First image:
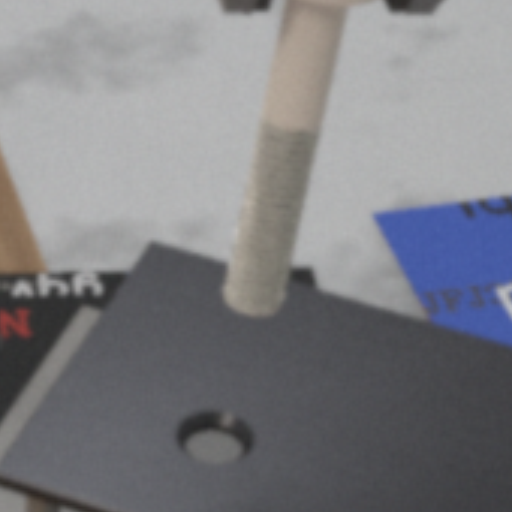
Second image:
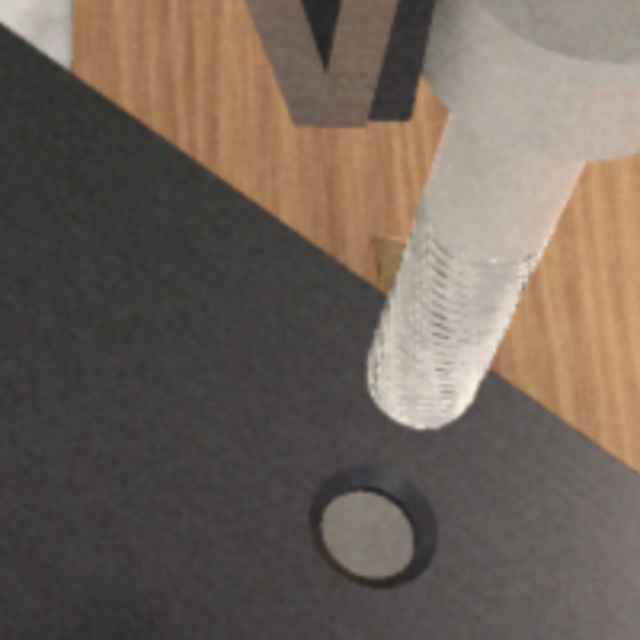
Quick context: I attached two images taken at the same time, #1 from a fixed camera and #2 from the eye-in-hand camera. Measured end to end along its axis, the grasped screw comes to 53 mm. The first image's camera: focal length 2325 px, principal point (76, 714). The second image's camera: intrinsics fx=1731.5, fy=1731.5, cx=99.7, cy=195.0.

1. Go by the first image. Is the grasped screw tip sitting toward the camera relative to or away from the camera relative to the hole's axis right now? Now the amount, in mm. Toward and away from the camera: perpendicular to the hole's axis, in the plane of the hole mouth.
toward, 0.2 mm
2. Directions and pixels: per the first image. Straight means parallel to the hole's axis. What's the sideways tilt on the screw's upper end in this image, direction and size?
Right, 5°
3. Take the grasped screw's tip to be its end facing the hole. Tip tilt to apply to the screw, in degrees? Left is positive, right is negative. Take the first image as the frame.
-5°
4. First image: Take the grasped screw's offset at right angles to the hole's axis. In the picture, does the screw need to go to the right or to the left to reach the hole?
It needs to go to the left.
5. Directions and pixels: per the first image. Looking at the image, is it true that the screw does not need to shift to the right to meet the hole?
Yes
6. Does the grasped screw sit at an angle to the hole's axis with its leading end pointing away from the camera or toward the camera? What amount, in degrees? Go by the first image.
toward, 7 degrees
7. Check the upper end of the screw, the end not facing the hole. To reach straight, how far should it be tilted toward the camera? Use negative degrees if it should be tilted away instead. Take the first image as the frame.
7°
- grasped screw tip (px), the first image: (252, 299)
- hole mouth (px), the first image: (215, 436)
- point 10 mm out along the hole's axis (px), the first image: (221, 381)
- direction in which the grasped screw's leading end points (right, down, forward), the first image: [-0.13, 0.73, 0.67]
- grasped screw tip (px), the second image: (419, 378)
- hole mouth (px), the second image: (373, 525)
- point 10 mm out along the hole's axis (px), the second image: (404, 477)
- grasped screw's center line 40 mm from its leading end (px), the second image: (538, 84)
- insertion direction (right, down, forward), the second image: [-0.11, 0.54, 0.84]
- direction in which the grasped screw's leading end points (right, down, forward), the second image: [0.01, 0.48, 0.88]
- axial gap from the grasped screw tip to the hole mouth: 24.6 mm
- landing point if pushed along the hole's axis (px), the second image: (341, 509)
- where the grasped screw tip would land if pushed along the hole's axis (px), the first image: (236, 440)
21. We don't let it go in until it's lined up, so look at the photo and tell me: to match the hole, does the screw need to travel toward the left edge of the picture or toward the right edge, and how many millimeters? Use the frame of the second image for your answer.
Toward the right edge, 2.7 mm
